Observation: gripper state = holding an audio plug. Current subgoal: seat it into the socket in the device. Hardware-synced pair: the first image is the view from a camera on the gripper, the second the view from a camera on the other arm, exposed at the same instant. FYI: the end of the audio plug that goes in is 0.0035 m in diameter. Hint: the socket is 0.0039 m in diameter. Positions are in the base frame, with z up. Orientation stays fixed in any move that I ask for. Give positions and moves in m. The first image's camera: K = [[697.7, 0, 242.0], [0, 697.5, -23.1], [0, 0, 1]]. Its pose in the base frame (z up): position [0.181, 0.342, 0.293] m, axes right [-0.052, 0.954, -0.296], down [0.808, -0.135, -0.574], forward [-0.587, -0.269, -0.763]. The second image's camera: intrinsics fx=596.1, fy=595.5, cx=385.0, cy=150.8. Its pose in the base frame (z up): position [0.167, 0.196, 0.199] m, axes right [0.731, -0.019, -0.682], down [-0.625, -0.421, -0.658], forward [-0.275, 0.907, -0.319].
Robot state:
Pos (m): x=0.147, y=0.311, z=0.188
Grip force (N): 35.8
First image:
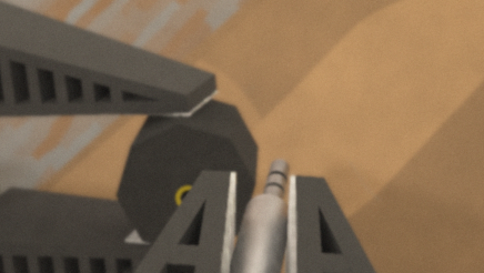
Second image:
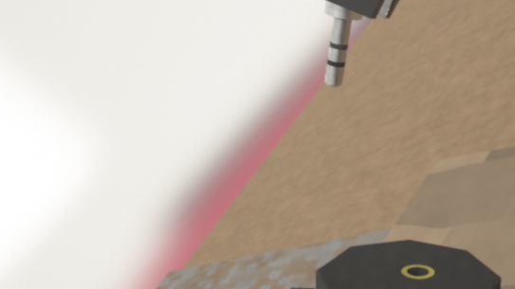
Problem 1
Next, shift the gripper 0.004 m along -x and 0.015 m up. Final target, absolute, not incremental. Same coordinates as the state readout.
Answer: x=0.143, y=0.311, z=0.203
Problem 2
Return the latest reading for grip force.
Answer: 35.8 N
